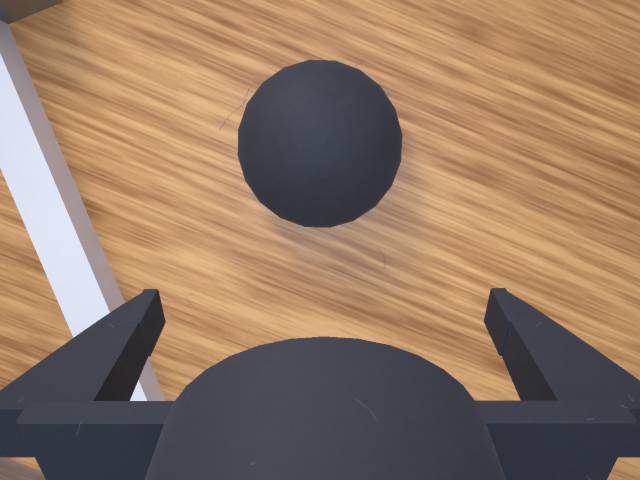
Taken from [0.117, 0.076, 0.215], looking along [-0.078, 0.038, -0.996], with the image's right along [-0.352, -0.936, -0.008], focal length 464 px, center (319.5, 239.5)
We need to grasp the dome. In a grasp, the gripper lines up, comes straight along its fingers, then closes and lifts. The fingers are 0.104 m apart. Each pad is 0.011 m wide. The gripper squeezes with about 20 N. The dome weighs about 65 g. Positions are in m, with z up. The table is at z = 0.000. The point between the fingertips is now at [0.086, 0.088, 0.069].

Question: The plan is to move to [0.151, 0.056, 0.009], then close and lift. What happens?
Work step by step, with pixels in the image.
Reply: Open fingertips: [219, 111] and [457, 109]
Their height above the table: 0.009 m
Way in: clear.
The fingers overlap it by 0.034 m from their tips.
Width at the pads: 0.069 m
Once gripped, the pads press on it about 20° from head-on.
Weight: about 65 g
Center of mass: [319, 143]
The pads can hold that.
Answer: It's held firmly, and lifts cleanly.
